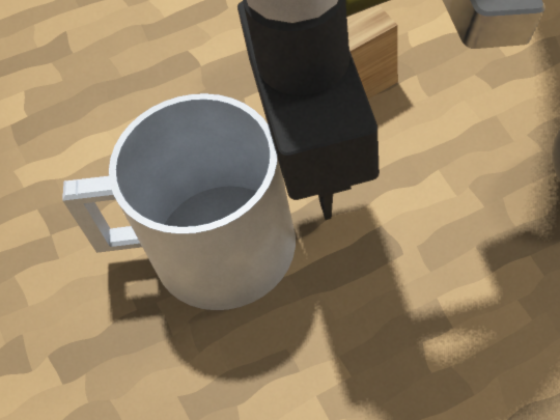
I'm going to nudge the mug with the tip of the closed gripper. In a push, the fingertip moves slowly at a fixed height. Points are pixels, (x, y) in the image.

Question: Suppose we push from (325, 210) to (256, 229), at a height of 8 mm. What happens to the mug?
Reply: It slides along with almost no turn.
